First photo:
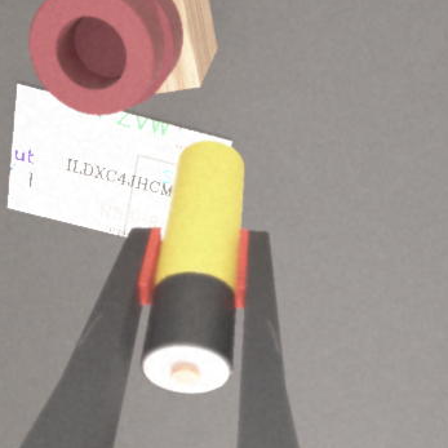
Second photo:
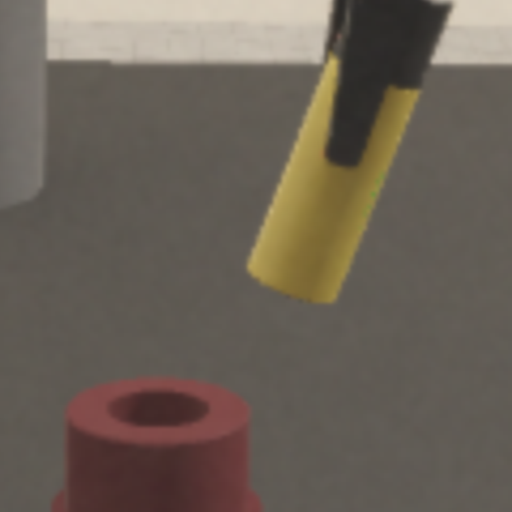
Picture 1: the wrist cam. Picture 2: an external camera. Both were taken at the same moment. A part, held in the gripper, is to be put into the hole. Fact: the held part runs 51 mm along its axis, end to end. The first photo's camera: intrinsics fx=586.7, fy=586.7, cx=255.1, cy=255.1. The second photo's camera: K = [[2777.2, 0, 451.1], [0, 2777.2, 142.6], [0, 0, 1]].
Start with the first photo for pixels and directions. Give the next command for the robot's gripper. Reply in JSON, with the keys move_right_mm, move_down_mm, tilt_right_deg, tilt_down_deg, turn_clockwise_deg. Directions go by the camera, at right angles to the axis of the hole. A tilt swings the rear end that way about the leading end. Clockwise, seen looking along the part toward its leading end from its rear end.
{"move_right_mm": -25.3, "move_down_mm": -21.2, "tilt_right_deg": 1, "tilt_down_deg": -20, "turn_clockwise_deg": 0}
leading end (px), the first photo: [210, 166]
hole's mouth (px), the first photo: [91, 54]
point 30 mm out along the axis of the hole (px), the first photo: [44, 83]
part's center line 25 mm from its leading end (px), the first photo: [200, 252]
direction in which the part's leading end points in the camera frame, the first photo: [0.02, -0.73, 0.68]
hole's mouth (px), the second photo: [158, 408]
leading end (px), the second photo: [290, 284]
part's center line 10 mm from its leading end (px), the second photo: [314, 225]
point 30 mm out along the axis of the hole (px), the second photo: [160, 208]
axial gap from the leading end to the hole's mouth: 10.2 mm
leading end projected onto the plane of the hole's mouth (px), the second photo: [289, 347]
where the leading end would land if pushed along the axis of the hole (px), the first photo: [214, 151]
